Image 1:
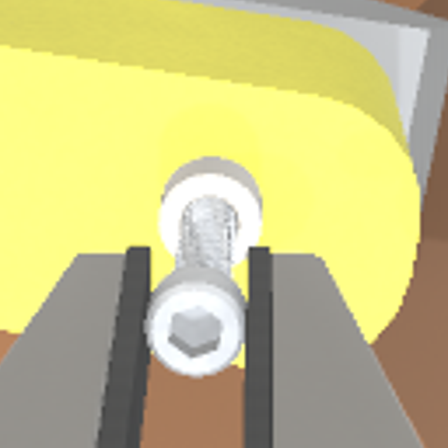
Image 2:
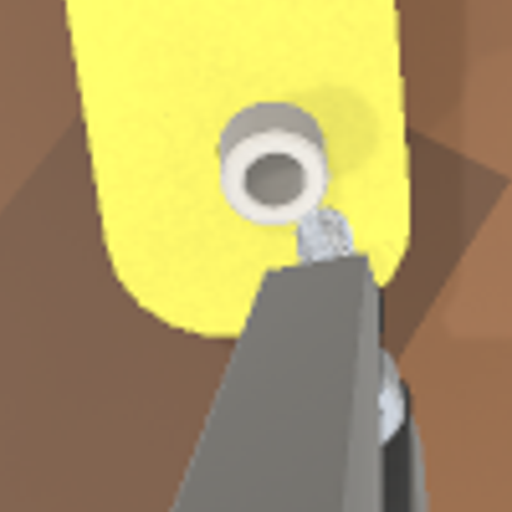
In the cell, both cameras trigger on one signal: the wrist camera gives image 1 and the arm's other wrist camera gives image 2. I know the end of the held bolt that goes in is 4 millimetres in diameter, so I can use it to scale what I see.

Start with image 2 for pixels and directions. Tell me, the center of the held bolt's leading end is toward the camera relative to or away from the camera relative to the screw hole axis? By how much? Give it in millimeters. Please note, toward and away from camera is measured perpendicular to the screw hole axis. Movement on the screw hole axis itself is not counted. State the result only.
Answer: Toward, 0.2 mm

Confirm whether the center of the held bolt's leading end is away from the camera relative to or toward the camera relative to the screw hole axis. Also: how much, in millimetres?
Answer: Toward, 0.2 mm

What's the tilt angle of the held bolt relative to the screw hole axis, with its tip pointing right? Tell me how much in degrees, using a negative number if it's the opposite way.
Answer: -1

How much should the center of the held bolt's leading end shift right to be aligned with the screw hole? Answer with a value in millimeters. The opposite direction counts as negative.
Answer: -3.0

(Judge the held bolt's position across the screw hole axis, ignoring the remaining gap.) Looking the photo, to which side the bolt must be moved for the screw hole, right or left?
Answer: Left
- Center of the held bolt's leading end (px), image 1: (209,221)
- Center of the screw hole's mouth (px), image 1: (209,225)
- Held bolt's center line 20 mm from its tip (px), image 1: (197,317)
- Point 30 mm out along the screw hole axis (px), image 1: (195,377)
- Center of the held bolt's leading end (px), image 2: (322,230)
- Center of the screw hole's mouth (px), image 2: (275,181)
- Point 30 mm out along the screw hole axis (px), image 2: (300,422)
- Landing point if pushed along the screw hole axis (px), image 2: (315,174)
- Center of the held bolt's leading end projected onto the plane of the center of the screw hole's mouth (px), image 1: (212,188)

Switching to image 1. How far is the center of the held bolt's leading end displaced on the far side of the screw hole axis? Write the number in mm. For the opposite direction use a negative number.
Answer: -3.0

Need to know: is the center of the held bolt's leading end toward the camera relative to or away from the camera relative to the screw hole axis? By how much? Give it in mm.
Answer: Toward, 3.0 mm
